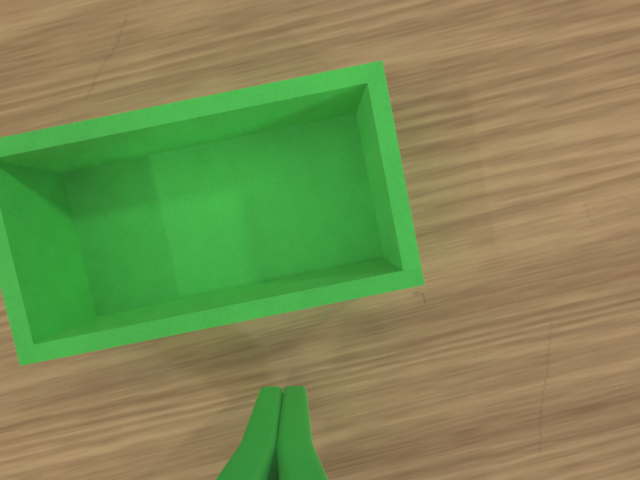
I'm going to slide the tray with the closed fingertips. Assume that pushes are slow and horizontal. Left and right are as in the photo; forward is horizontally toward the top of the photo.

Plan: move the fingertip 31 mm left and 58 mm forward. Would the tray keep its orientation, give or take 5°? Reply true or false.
false

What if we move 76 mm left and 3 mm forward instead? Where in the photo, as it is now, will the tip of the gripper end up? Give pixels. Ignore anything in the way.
(5, 398)
